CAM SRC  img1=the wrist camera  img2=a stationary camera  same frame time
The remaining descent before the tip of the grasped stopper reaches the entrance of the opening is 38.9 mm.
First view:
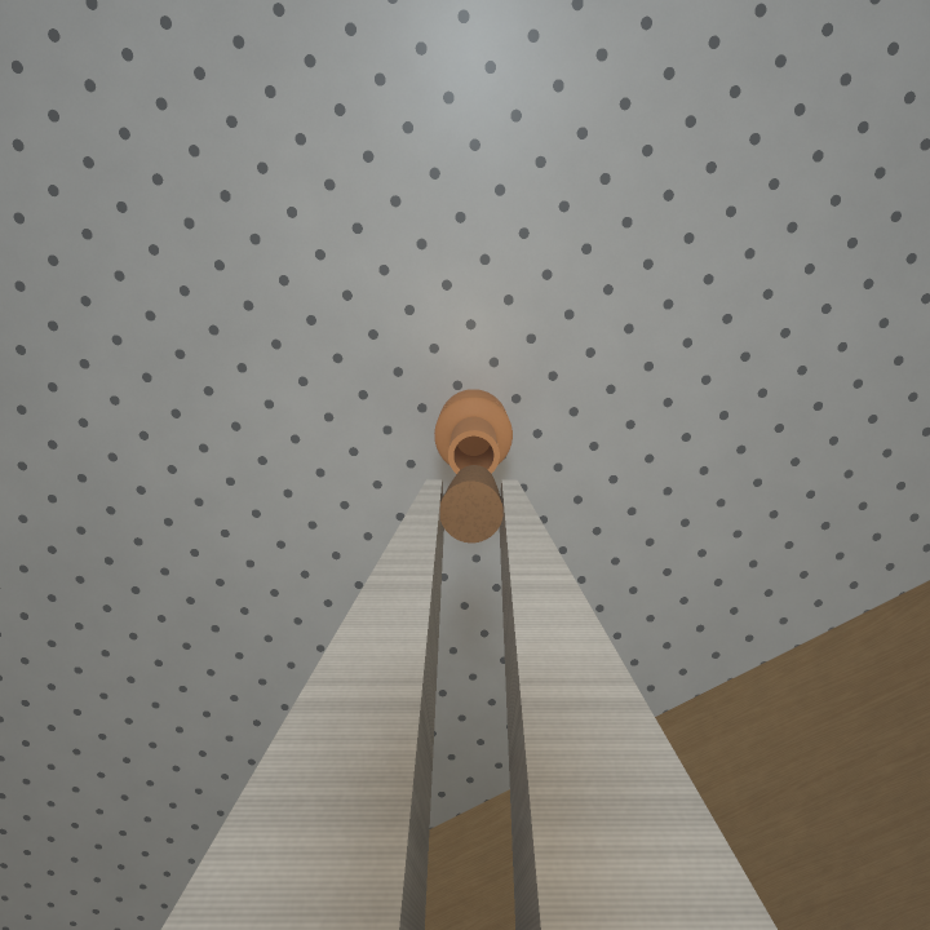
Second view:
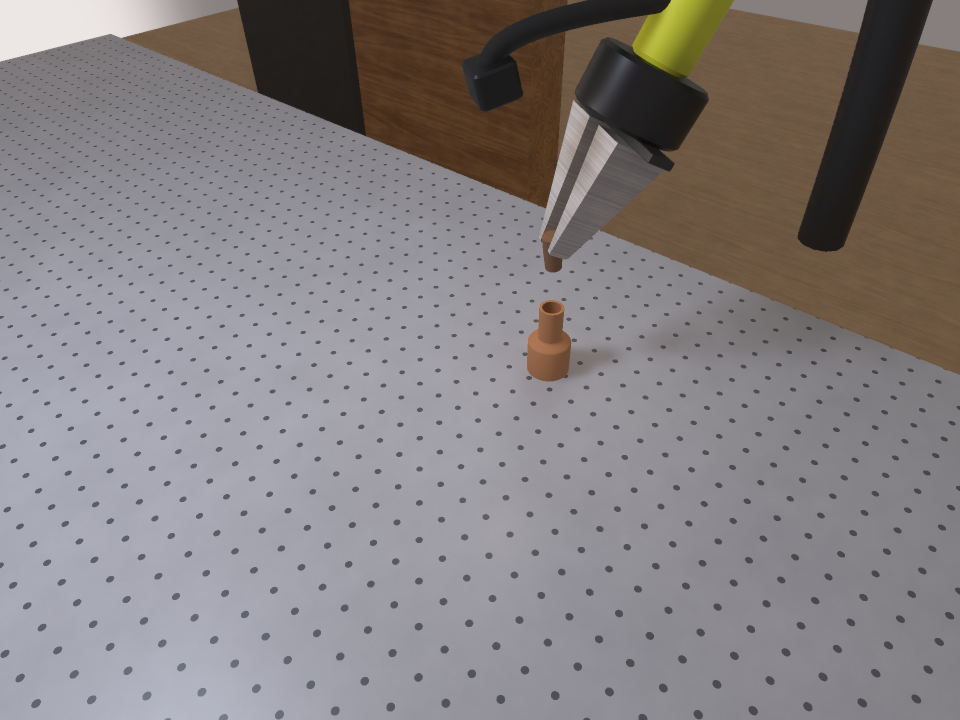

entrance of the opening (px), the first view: [473, 455]
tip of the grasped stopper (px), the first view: [474, 485]
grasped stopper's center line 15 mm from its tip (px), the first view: [472, 498]
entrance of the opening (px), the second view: [551, 307]
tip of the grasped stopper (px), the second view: [553, 267]
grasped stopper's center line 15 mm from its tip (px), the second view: [552, 251]
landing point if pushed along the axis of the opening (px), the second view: [550, 307]
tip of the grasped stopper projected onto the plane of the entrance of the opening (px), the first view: [473, 453]

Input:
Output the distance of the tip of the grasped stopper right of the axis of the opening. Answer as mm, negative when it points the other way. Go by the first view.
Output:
0

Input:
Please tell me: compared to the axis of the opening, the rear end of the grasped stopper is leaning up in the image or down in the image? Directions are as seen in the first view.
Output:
up

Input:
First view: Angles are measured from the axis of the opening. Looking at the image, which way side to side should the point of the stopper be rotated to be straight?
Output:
Left

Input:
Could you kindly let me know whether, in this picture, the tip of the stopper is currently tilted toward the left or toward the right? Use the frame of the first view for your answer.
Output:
The tip is tilted toward the right.

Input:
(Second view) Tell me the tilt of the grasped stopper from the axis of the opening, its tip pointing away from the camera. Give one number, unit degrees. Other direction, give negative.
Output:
3.8

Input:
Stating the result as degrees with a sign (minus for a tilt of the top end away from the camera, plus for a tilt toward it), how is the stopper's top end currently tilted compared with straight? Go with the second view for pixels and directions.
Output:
+3.8°

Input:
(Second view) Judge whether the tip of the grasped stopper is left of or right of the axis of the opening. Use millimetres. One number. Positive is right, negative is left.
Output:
-1

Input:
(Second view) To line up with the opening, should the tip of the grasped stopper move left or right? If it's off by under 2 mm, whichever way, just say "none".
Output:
none
